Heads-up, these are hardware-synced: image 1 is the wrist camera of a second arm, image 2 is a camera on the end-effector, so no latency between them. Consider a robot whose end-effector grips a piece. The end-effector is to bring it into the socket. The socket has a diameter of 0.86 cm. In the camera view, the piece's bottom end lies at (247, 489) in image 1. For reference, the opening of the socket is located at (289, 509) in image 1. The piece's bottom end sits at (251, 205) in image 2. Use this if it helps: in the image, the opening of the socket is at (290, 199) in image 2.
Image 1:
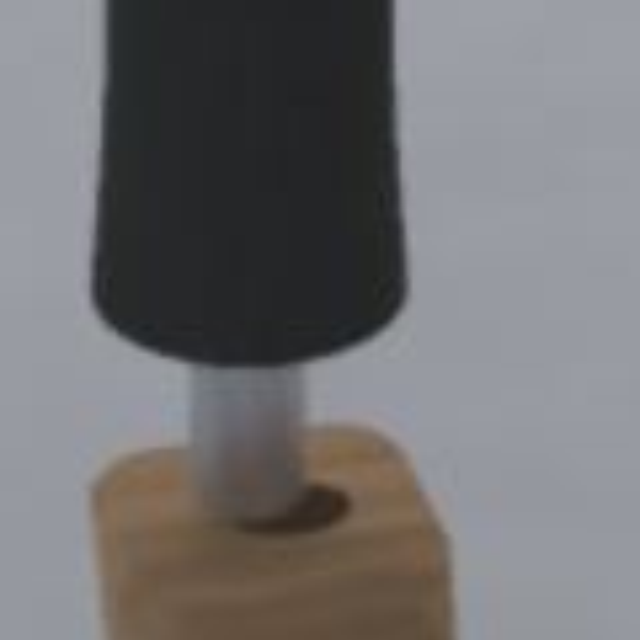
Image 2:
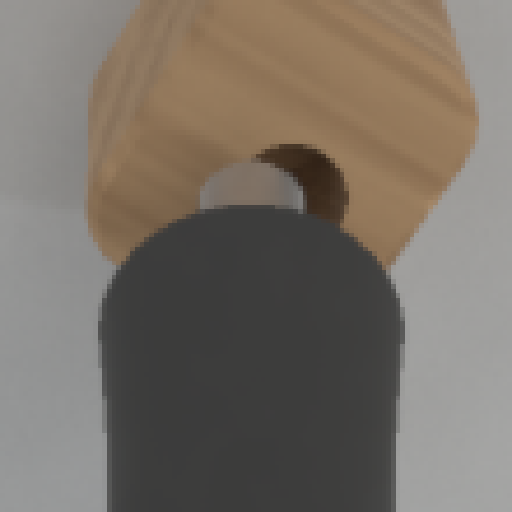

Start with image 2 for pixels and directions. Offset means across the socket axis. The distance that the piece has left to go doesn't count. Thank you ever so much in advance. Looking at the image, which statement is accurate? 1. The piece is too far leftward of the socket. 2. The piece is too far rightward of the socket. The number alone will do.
1

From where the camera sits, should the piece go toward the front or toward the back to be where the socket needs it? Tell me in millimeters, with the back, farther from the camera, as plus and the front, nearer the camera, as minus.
+1.0 mm

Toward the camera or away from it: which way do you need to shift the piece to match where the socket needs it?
Away

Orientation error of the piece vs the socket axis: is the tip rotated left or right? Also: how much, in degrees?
right, 4 degrees

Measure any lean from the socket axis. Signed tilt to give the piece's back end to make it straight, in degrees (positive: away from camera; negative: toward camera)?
-9°

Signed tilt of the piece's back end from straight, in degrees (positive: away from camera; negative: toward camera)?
+9°
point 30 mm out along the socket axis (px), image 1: (254, 95)
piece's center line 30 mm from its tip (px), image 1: (248, 97)
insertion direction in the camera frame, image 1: [0.14, 0.90, 0.41]
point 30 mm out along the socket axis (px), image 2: (316, 386)
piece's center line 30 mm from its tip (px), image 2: (251, 463)
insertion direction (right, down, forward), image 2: [-0.04, -0.58, 0.82]
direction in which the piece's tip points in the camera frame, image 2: [0.00, -0.70, 0.71]
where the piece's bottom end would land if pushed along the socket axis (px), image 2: (249, 192)
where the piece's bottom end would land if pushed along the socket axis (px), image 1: (250, 521)

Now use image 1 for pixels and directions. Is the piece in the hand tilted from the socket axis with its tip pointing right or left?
left
